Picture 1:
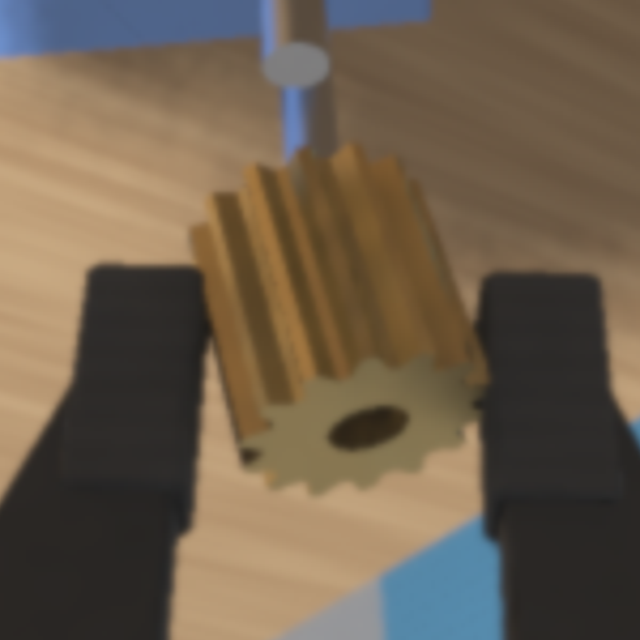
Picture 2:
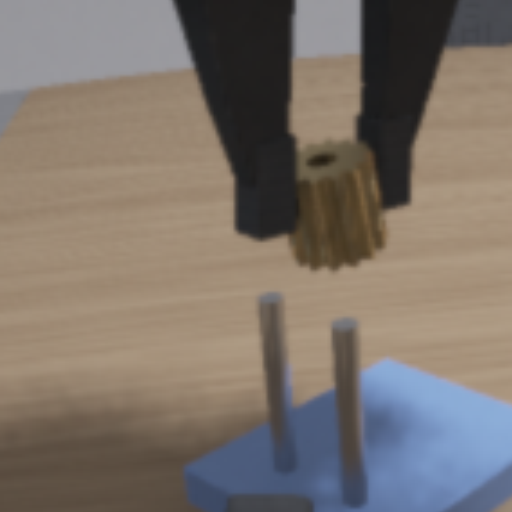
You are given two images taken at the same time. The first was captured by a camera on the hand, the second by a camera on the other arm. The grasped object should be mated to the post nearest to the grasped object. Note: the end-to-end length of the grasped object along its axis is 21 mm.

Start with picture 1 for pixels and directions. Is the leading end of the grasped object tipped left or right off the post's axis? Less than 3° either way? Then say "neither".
Left
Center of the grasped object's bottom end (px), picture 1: (305,223)
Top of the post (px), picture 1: (296,66)
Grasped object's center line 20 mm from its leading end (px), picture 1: (365,419)
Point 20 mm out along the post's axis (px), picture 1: (306,239)
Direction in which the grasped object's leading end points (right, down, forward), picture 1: [-0.24, -0.77, 0.59]
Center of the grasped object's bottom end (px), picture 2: (340,246)
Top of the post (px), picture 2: (344,323)
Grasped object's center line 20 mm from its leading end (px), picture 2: (322,163)
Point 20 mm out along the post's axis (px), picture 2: (340,239)
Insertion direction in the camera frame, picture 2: [0.03, 0.85, 0.53]
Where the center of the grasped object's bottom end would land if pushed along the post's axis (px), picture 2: (344,323)
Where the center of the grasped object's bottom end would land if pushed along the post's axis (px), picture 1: (296,66)
